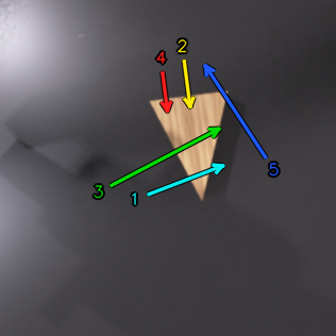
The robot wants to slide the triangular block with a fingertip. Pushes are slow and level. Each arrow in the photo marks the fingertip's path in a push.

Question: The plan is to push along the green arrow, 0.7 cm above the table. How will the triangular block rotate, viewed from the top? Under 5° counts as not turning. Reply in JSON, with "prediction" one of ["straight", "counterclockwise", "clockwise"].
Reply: {"prediction": "counterclockwise"}
